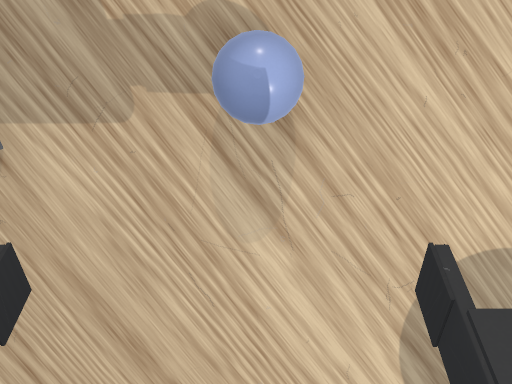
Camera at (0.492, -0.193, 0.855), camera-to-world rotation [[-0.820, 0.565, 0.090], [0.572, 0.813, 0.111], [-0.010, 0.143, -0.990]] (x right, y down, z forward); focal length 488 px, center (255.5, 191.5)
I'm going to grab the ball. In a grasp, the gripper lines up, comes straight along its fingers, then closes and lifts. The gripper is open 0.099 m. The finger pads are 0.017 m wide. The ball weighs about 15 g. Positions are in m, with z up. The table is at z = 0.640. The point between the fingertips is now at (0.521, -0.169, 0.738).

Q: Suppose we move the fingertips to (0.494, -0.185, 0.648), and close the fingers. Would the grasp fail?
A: Yes

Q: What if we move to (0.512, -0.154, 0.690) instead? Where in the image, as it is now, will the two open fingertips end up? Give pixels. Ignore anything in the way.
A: (136, 246) and (422, 246)

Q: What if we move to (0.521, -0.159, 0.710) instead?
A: (84, 265) and (407, 266)

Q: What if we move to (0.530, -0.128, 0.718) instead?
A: (113, 371) and (443, 372)
